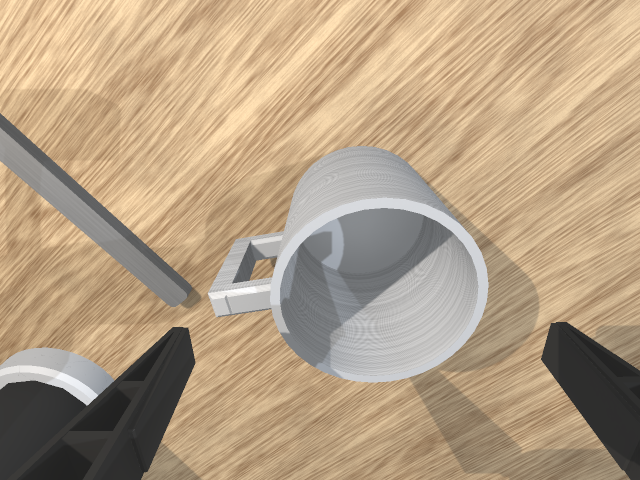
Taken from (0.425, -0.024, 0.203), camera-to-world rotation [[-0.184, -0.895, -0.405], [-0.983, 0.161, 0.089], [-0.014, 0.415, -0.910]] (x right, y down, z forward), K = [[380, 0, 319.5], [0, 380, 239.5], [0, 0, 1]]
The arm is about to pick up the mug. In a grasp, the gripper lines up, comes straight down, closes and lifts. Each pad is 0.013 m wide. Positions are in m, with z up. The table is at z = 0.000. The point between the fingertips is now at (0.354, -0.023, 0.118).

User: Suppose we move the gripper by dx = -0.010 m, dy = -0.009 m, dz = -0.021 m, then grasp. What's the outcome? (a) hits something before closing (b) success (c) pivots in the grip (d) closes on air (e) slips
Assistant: d

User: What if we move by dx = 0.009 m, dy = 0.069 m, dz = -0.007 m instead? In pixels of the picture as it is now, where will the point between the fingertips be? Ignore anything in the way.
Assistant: (133, 334)

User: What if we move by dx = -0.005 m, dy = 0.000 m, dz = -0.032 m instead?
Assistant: (360, 295)

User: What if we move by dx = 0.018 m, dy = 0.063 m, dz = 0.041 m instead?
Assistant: (19, 467)

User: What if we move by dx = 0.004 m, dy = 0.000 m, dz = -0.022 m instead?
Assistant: (358, 290)

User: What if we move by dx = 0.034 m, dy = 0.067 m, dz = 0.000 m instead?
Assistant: (91, 274)

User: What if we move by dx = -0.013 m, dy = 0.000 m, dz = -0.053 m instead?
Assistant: (358, 283)

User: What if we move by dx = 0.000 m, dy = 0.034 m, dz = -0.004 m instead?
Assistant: (250, 350)

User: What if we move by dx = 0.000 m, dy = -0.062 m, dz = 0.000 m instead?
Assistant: (602, 310)
